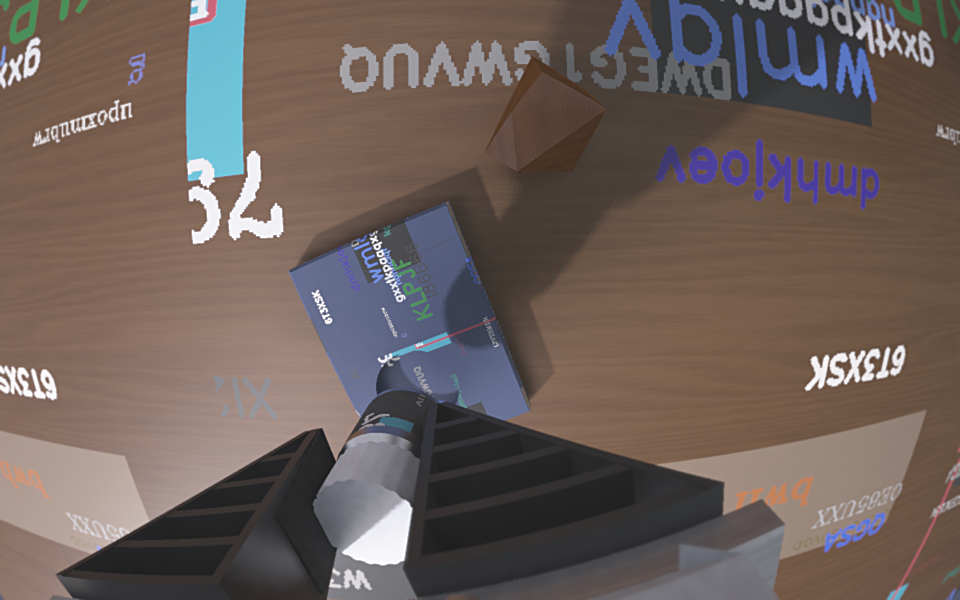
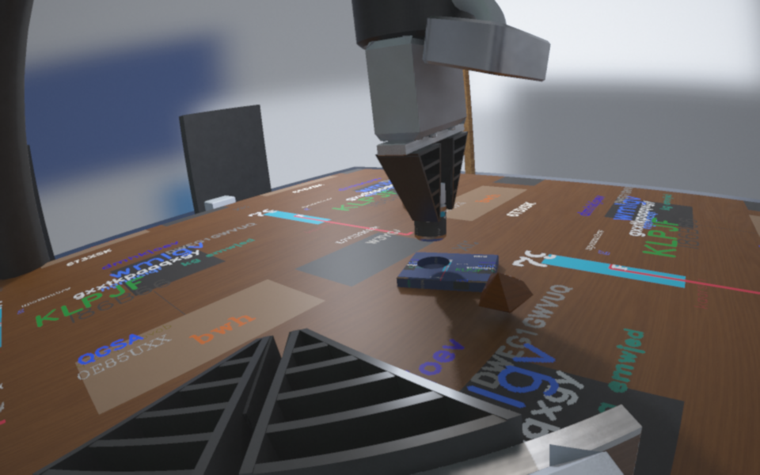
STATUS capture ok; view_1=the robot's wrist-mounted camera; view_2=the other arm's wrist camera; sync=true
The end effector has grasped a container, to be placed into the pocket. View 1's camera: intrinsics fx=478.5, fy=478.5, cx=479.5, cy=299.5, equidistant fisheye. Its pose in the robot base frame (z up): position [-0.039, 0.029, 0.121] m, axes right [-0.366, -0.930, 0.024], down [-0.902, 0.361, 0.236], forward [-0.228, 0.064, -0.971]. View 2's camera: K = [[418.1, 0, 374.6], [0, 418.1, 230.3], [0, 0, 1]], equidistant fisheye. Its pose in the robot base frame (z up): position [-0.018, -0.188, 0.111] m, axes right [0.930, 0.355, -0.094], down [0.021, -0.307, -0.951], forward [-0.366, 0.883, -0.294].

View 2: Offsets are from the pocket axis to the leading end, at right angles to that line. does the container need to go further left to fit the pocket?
no
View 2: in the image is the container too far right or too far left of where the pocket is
too far left
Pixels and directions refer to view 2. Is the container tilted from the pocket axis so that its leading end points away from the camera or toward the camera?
Toward
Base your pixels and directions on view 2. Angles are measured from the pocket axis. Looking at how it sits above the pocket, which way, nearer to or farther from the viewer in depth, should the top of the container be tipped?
Toward the viewer
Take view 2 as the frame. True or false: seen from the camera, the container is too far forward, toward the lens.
False
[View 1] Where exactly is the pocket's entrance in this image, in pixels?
(417, 389)
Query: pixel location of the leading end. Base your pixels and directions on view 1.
(410, 423)
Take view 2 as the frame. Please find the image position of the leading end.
(430, 238)
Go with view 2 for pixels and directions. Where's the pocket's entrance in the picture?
(433, 262)
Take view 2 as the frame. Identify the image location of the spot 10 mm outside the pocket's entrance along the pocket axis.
(432, 248)
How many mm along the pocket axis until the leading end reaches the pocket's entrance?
16.3 mm
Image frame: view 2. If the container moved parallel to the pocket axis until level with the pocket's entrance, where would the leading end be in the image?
(431, 262)
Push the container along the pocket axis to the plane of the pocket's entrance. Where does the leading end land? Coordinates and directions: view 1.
(416, 394)
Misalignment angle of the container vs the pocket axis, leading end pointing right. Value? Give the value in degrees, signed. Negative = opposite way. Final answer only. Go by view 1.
5
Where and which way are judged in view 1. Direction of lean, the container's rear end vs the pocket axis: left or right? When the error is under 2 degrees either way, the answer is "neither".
Left
